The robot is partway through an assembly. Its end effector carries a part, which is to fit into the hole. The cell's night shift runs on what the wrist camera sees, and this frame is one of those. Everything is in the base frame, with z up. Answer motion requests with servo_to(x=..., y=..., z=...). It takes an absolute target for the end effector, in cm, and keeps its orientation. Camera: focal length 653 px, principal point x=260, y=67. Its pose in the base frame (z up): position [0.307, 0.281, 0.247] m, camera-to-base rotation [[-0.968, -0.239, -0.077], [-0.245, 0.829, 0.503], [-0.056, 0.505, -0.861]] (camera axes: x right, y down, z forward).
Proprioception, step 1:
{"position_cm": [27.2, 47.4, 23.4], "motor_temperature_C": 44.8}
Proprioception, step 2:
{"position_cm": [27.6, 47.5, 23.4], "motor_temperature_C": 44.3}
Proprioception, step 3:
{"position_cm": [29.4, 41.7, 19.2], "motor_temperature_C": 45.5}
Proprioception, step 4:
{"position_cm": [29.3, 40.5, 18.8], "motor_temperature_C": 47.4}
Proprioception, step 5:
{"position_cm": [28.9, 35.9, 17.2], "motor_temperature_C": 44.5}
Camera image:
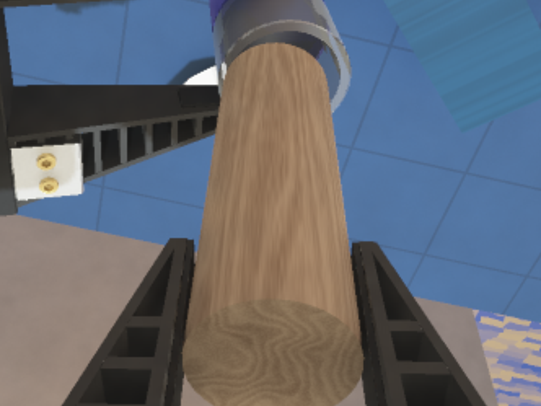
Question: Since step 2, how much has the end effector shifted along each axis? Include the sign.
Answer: [1.3, -11.6, -6.2]
